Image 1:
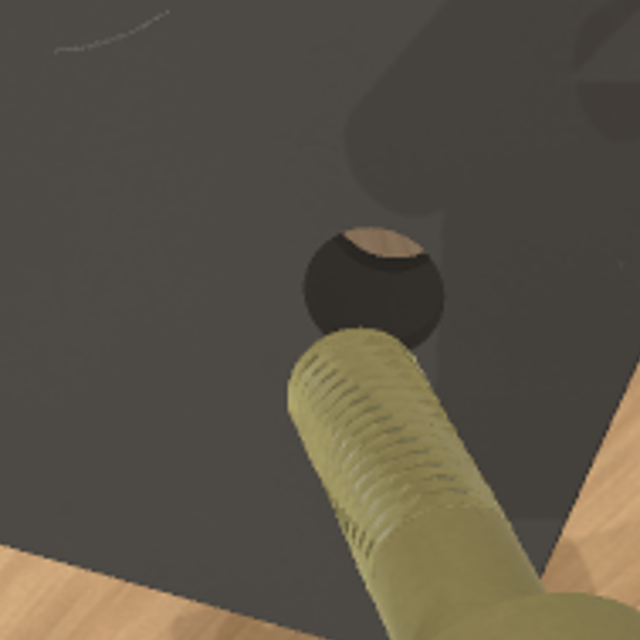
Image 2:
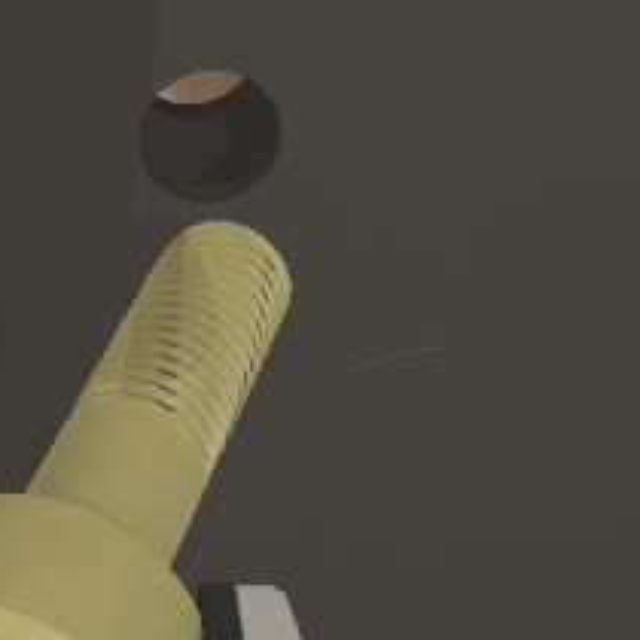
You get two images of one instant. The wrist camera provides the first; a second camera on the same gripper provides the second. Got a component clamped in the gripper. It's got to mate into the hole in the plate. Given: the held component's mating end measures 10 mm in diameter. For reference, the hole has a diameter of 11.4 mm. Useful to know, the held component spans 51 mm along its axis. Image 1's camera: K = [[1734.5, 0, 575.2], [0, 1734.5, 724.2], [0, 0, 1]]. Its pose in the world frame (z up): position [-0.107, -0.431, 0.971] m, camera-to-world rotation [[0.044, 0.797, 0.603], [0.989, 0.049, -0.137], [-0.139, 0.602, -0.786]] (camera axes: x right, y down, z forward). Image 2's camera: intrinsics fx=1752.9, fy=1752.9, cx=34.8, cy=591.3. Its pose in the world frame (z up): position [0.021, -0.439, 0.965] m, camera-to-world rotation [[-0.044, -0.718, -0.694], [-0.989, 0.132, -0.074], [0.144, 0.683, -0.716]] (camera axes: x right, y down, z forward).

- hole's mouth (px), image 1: [374, 294]
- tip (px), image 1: [353, 387]
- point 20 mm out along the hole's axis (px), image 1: [350, 422]
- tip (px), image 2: [225, 279]
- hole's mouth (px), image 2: [209, 138]
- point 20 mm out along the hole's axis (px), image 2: [231, 266]
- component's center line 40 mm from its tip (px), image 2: [48, 626]
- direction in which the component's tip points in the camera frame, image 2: [0.33, -0.61, 0.72]
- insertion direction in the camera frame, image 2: [0.00, -0.65, 0.76]
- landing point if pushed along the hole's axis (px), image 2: [205, 161]
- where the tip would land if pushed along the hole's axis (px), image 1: [375, 271]
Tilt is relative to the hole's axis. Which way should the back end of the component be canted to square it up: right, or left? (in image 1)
It should be canted left.
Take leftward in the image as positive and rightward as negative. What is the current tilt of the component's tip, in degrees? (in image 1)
19°
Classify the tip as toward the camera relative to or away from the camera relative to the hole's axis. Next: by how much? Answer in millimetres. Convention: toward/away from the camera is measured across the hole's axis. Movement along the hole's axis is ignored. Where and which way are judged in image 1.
toward, 2 mm
